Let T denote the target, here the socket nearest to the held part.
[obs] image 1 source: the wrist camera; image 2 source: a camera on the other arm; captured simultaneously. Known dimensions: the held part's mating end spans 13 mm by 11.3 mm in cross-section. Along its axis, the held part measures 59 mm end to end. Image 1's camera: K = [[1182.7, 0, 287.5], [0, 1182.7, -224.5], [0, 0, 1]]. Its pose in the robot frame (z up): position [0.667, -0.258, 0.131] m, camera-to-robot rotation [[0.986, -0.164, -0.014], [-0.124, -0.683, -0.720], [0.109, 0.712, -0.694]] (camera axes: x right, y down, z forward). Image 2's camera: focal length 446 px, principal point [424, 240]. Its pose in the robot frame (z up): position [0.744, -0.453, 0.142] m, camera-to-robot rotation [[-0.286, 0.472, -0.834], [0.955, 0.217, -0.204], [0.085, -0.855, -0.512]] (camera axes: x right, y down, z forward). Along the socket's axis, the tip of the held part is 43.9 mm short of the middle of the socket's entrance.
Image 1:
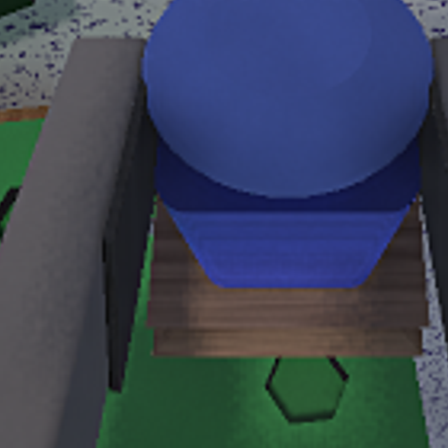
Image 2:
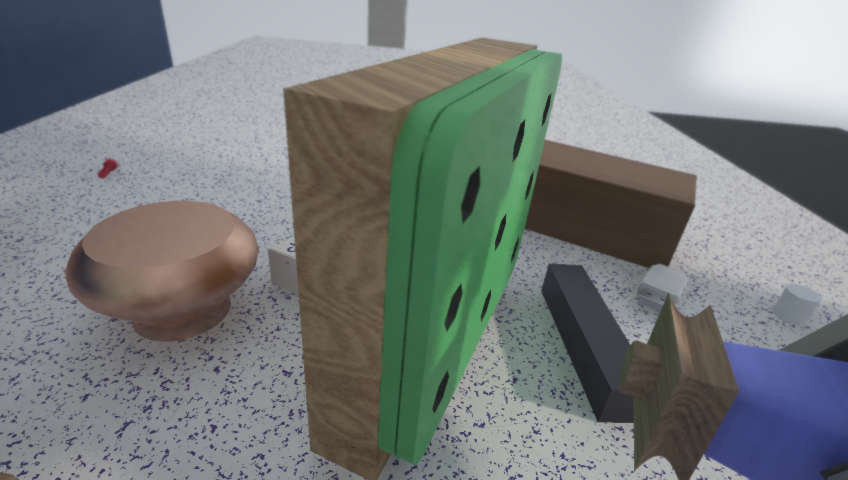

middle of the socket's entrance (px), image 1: [306, 381]
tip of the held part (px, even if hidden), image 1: [287, 263]
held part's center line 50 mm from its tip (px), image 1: [287, 77]
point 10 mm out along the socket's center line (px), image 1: [307, 360]
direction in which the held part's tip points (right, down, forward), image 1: [0.00, 0.70, 0.72]
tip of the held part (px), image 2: [626, 365]
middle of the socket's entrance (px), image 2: [453, 307]
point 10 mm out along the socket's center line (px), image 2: [490, 320]
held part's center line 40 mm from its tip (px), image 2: [822, 432]
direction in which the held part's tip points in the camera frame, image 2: [-0.91, -0.27, 0.31]
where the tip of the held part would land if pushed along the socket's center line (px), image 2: [456, 307]
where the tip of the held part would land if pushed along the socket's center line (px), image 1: [287, 370]
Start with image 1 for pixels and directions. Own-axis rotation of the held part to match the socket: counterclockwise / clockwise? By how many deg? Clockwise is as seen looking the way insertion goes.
counterclockwise, 6 degrees
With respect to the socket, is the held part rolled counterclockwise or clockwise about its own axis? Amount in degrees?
clockwise, 6 degrees
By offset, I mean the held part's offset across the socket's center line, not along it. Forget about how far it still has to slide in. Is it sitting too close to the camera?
No
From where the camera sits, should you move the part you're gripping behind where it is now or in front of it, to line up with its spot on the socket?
In front
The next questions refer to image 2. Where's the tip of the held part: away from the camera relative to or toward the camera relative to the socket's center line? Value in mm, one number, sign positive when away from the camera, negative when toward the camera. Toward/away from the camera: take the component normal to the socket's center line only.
3.5
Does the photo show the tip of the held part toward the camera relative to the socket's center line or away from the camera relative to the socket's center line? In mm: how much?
away, 3.5 mm
